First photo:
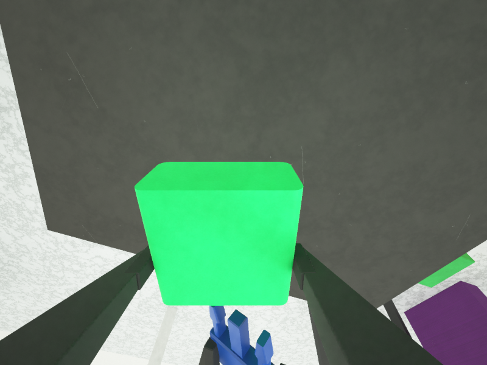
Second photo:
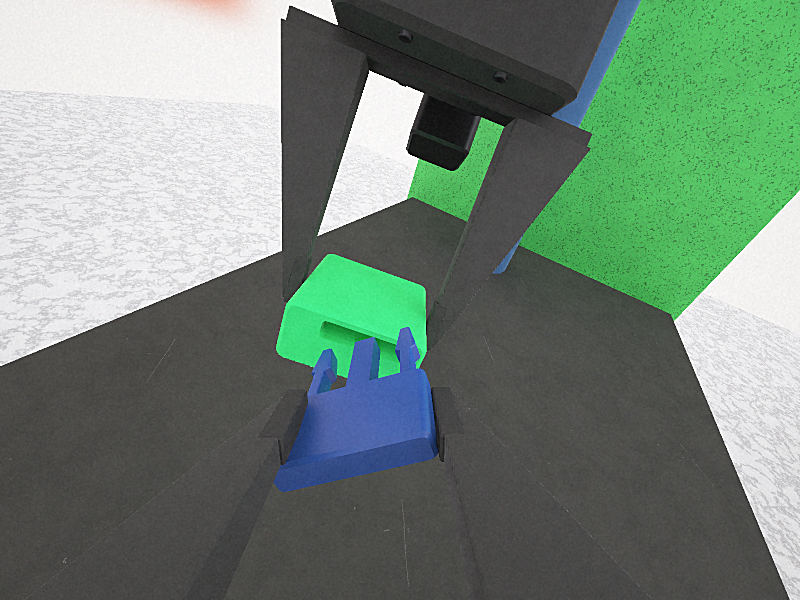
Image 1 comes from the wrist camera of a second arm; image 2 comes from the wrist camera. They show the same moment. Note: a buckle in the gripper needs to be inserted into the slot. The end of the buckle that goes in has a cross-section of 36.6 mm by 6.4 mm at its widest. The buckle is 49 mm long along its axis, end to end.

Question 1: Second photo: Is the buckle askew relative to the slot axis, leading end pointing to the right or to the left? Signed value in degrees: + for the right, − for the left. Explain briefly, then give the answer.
Leading end at [367, 345]
30 mm back along its center line: [358, 406]
If it were straight, that would be at [352, 405]
The difference has a component of 6.7 px to the right
At about 3.59 px/mm, that's 6.7 / 3.59 = 1.9 mm
Its tail end leans asin(1.9 / 30) = 4° that way, so its leading end points to the left
Answer: -4

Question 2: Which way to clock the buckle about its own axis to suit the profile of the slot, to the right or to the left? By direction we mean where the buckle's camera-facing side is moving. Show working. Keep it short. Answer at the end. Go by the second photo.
Across its leading end, its midline runs from [325, 357] to [411, 333]
Matched to the slot, that would run from [323, 332] to [411, 358]
So it's rolled about 38° to the left
Answer: Right

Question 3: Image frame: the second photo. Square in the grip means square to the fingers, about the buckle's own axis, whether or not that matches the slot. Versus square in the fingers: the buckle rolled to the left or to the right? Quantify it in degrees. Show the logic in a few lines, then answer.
Across its leading end, its midline runs from [325, 357] to [411, 333]
Square in the fingers, that would run from [322, 346] to [413, 345]
So it's rolled about 17° to the left
Answer: 17° left

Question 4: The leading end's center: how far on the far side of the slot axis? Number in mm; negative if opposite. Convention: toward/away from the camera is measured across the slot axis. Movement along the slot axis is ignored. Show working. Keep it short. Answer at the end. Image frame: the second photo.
The second photo: leading end at [367, 345], slot at [367, 344]
The first photo: leading end at [237, 317], slot at [237, 292]
Let g be the gap along the axis, d the offset away from the second photo's camera, and s the offset to the right in the second photo
s ≈ 0.4 mm
In the second photo it looks 0.6 mm out along the axis: 0.56 g + 0.83 d = 0.6
In the first photo it looks 10.7 mm out along the axis: 0.6 g - 0.79 d + 0.1 s = 10.7
Solving: g = 9.9 mm, d = -6.0 mm
Answer: -6.0
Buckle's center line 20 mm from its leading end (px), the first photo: [240, 342]
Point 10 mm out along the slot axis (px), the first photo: [237, 306]
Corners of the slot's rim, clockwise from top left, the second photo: [323, 319], [416, 351], [409, 366], [318, 336]
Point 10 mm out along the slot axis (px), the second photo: [363, 358]
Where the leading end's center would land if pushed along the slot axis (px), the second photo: [371, 331]
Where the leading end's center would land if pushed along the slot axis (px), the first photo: [237, 304]
